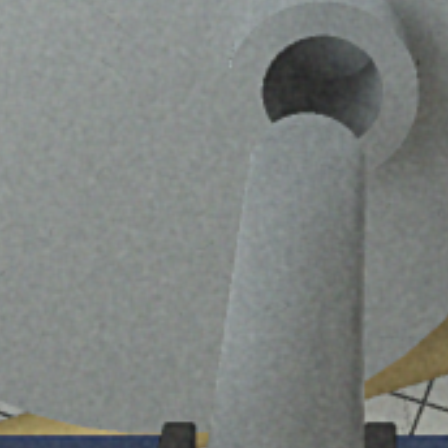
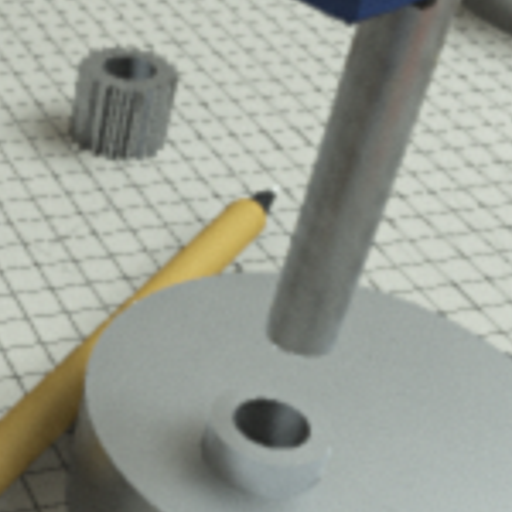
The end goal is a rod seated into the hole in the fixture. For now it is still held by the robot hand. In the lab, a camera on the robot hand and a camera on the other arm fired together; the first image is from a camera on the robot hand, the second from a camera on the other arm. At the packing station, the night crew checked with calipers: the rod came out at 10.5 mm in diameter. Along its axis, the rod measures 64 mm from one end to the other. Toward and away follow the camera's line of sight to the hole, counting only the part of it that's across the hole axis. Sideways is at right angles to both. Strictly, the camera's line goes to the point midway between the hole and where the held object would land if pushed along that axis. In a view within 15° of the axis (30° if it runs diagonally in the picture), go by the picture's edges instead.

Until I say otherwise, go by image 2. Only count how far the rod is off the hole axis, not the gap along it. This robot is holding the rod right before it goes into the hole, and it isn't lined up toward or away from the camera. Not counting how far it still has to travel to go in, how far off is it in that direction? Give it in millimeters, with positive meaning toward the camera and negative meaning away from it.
-1.1 mm
